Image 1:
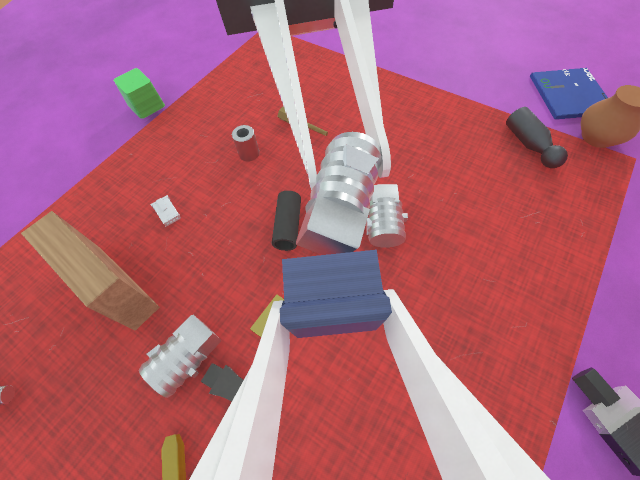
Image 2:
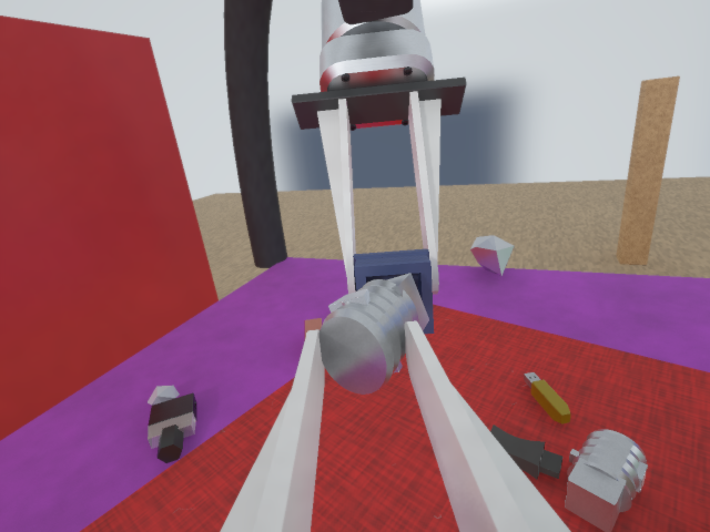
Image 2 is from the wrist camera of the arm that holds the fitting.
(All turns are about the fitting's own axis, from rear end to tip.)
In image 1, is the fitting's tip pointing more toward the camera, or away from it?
Toward
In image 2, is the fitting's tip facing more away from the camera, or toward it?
Away
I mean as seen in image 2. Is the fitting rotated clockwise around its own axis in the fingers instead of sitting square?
No
